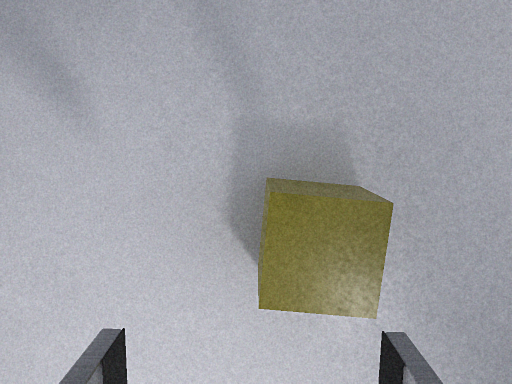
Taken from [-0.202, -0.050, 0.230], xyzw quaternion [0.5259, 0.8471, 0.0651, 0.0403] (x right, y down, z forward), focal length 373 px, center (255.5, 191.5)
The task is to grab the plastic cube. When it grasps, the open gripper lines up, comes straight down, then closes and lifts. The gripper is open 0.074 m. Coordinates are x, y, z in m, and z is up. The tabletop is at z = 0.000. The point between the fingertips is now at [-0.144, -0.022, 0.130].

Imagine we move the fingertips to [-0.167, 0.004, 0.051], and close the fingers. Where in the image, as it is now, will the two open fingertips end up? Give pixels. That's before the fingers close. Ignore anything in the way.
[247, 246] and [395, 248]

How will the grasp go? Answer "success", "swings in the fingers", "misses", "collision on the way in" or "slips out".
success

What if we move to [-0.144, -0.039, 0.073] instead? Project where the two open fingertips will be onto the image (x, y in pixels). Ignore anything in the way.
[136, 265] and [304, 267]
